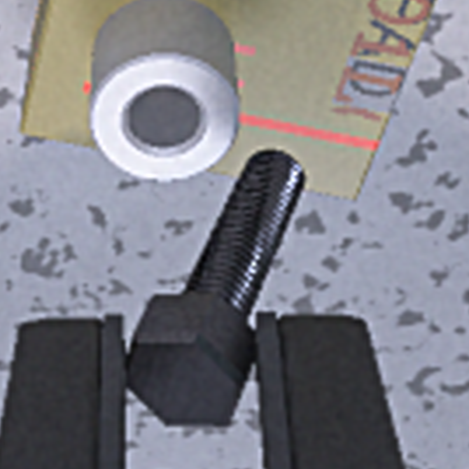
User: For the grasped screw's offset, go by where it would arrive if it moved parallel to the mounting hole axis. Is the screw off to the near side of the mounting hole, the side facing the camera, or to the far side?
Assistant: far

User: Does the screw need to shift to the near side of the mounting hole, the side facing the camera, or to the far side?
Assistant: near

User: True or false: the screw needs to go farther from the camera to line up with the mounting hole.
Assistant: False

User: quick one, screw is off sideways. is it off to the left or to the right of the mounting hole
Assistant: to the right

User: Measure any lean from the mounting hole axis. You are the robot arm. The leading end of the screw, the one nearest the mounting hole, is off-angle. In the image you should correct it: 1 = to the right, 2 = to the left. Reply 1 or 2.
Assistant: 2
